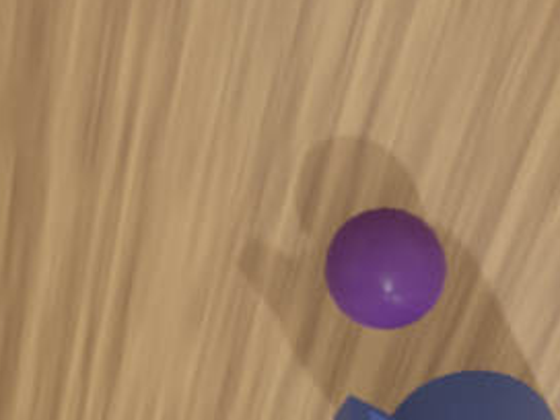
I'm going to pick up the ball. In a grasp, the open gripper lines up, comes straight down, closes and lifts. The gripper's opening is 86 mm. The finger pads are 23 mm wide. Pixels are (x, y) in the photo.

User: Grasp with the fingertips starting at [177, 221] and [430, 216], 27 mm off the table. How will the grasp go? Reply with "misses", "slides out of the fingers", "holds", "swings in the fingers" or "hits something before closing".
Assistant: hits something before closing
